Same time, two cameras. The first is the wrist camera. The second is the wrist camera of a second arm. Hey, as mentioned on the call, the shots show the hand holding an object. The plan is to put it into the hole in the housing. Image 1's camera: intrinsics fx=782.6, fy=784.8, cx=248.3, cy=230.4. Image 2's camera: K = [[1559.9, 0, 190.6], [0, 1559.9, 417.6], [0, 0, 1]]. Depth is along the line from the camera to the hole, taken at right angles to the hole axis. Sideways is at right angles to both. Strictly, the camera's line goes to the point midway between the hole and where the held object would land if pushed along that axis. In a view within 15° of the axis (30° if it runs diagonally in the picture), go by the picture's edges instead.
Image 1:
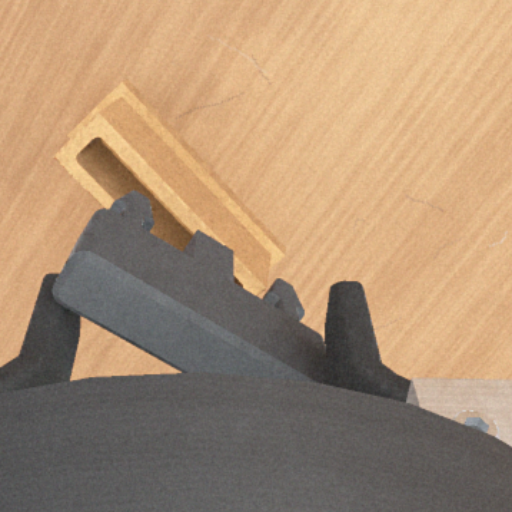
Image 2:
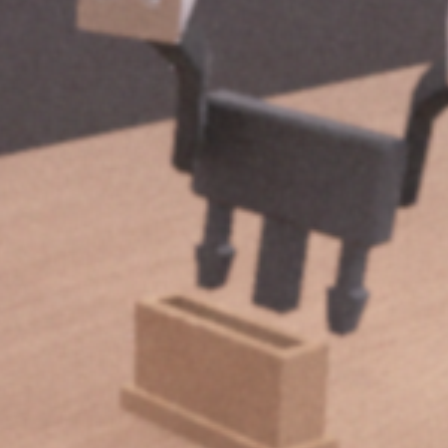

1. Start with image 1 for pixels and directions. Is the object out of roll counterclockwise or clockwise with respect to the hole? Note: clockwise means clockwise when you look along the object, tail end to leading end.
Counterclockwise

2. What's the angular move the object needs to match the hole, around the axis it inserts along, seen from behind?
14 degrees clockwise

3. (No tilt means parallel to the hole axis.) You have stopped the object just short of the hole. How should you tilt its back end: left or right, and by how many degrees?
Left, 6°

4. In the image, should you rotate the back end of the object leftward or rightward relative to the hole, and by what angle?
Leftward, 6°

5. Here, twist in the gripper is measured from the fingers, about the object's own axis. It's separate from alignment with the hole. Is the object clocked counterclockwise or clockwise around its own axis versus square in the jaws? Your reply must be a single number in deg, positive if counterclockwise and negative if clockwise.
-31
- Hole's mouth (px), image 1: (161, 224)
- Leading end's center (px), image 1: (207, 251)
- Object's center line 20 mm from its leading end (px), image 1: (203, 299)
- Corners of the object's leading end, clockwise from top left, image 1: (132, 188), (295, 286), (277, 310), (116, 214)
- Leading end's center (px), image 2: (274, 308)
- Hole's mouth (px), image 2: (228, 321)
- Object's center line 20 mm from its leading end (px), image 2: (289, 205)
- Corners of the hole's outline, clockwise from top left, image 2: (153, 300), (178, 294), (308, 343), (283, 350)
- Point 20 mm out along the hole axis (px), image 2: (231, 218)
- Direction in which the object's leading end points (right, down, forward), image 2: [-0.11, 0.91, 0.39]
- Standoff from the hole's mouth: 4.0 mm
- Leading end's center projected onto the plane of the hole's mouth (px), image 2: (273, 328)
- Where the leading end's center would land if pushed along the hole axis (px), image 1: (210, 244)
